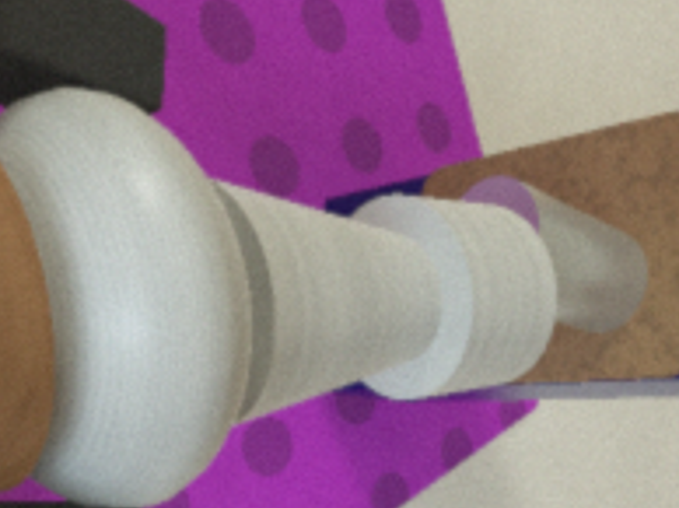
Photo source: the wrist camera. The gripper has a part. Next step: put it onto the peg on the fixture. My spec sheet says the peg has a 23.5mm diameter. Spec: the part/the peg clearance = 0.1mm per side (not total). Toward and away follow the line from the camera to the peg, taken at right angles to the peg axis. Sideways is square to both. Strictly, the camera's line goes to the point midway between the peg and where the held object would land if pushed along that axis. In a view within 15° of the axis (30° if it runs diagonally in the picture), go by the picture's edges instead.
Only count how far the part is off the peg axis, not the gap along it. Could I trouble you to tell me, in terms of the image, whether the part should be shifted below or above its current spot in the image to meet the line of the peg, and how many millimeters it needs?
Above, 10 mm

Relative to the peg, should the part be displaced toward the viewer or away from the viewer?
Away from the viewer

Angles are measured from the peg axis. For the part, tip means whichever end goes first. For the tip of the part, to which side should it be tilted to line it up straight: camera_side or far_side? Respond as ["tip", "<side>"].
["tip", "camera_side"]

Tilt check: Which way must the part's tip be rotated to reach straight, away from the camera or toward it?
The tip must be rotated 4.8° toward the camera.

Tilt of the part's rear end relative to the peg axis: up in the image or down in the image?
down

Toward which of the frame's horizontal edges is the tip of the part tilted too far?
Toward the top edge
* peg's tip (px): (489, 238)
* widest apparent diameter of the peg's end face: 126 px
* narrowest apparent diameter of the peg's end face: 91 px
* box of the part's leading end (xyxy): [420, 205, 557, 384]
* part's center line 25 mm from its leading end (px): (377, 300)
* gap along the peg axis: 12 mm
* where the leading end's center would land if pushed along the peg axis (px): (527, 309)
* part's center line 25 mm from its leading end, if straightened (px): (374, 264)
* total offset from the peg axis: 17 mm
